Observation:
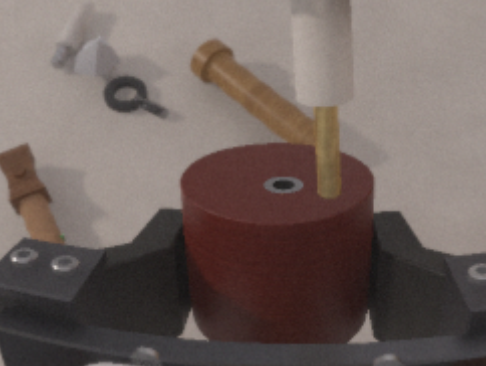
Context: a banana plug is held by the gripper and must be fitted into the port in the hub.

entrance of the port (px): (283, 184)
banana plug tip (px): (329, 195)
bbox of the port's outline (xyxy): [272, 180, 295, 189]
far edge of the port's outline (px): (284, 180)
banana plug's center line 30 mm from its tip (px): (321, 24)
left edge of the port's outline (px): (272, 184)
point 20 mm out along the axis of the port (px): (282, 88)
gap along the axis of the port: 4 mm
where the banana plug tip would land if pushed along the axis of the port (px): (329, 217)
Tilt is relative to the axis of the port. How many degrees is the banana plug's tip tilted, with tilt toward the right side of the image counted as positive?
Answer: 3°
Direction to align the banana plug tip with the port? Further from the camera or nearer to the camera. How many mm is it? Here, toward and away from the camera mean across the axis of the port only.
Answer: further, 13 mm
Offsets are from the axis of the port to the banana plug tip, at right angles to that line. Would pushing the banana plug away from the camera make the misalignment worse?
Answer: No
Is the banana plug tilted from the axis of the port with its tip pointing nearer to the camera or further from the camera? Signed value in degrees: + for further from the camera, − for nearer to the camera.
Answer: 2
